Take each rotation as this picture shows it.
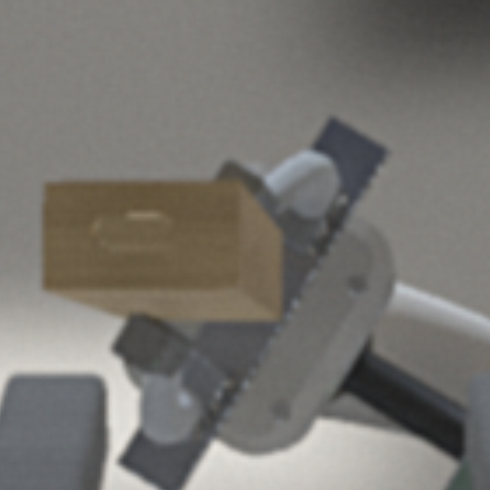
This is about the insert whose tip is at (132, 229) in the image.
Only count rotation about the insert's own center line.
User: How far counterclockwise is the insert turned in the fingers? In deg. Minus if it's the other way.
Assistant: 32

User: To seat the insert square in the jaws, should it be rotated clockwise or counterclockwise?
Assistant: clockwise

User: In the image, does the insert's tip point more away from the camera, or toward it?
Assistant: toward
